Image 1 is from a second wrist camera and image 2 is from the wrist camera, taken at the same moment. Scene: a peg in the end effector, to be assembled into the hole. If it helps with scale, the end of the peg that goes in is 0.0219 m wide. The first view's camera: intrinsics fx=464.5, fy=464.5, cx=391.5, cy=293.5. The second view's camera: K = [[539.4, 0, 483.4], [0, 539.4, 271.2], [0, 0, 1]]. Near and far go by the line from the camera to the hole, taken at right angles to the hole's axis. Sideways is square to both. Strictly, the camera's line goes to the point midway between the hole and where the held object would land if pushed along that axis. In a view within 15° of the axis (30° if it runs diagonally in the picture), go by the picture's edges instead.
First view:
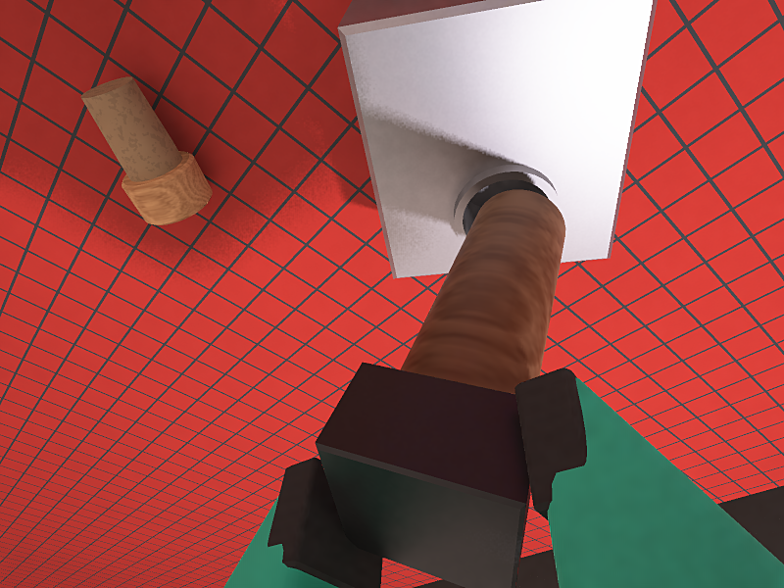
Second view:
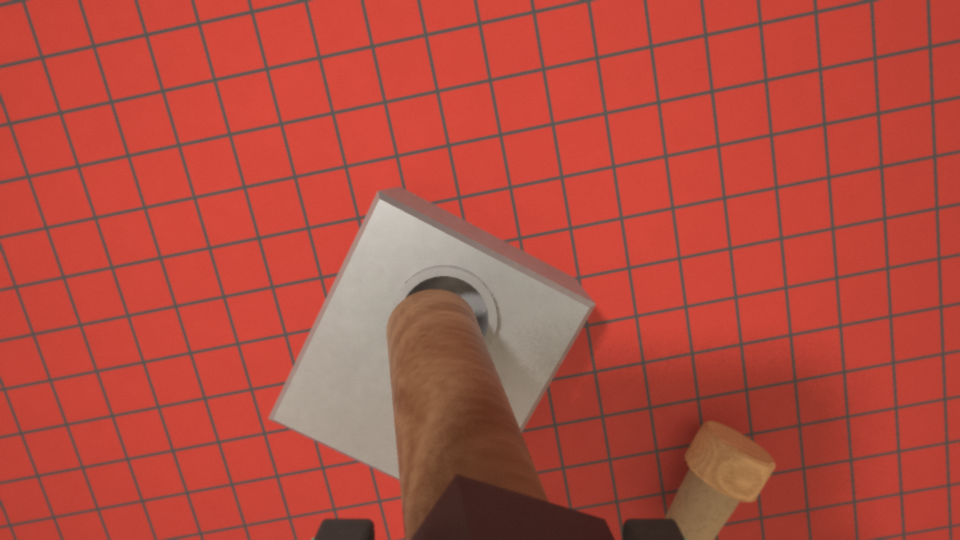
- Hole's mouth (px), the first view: (506, 218)
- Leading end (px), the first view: (518, 230)
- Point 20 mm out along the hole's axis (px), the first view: (517, 267)
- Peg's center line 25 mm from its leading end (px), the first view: (499, 289)
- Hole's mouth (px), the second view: (444, 319)
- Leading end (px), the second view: (431, 329)
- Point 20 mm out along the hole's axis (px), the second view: (437, 344)
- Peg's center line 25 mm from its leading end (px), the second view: (447, 392)
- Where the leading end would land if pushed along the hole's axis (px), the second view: (434, 320)
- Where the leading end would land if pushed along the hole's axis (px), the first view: (514, 213)
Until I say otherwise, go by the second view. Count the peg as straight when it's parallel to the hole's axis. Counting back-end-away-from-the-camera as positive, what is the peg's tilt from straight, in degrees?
10.2 degrees
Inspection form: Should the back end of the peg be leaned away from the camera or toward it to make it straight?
The back end should be leaned 10.2° toward the camera.
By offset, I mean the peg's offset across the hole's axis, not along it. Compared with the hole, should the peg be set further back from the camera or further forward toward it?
Further forward
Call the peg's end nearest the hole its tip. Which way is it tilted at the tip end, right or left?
left
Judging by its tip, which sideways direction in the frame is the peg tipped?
Left
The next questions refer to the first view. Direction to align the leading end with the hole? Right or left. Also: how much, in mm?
Left, 2 mm
